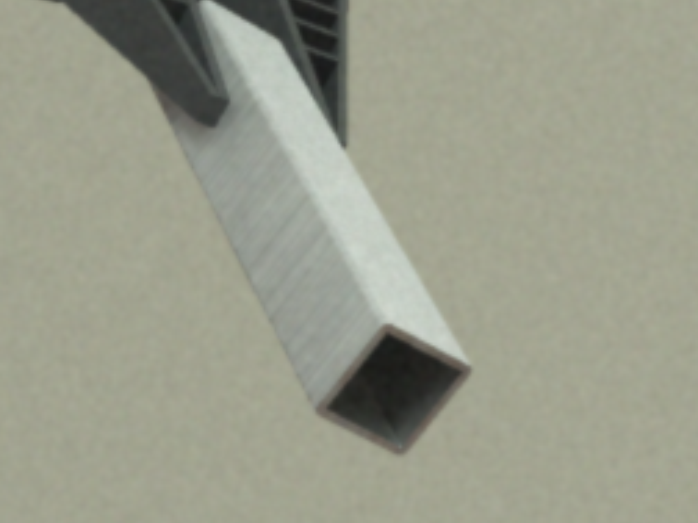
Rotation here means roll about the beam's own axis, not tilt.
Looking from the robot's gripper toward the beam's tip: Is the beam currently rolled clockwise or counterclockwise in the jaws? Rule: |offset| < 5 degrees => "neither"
counterclockwise

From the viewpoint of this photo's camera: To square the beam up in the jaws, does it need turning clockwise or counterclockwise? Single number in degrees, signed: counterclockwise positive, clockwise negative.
9

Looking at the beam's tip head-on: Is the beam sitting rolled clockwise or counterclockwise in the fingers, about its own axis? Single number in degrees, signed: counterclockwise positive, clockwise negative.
-9
